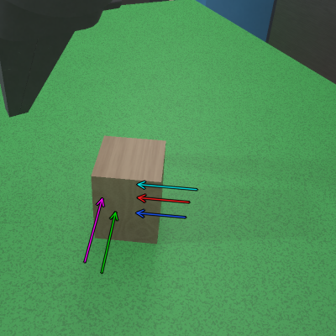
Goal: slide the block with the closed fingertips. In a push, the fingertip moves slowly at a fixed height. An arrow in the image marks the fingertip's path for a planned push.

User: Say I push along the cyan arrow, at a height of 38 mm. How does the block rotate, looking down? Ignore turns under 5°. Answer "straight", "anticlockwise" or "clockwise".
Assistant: clockwise
